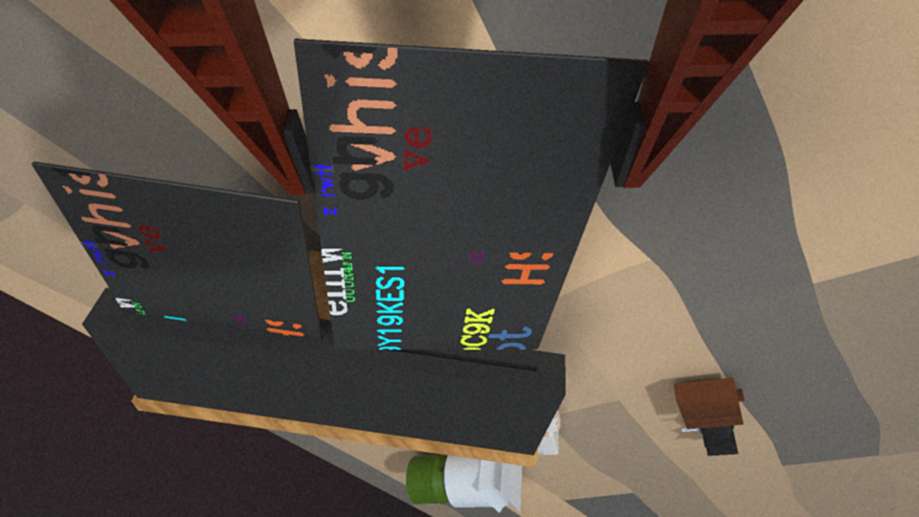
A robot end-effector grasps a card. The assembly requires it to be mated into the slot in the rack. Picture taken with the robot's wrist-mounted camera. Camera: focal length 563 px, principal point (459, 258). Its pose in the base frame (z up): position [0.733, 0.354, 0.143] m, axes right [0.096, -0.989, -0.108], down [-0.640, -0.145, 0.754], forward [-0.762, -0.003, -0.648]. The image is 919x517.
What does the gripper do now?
Turn the card 9.5° clockwise, as seen from its tail end. Then guide it straight in.

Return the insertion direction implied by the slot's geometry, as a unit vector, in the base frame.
[-1.00, 0.00, 0.00]

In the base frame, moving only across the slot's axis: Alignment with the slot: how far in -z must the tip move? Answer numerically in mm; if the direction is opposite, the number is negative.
0.0

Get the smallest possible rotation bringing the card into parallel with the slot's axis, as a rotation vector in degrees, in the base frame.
[0, 0, 0]

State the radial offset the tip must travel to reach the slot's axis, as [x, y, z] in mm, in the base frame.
[0.0, 0.0, 0.0]

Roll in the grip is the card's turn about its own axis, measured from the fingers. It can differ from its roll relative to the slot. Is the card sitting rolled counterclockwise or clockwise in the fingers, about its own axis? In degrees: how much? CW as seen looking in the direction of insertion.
counterclockwise, 2.7°
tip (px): (438, 348)
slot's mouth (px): (437, 354)
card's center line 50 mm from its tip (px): (455, 217)
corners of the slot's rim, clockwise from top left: (341, 338), (534, 366), (534, 371), (340, 343)
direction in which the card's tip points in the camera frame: [-0.10, 0.64, 0.76]
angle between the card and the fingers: 10.7°
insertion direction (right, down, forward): [-0.10, 0.64, 0.76]
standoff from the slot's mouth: 3.3 mm
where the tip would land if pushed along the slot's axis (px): (437, 354)
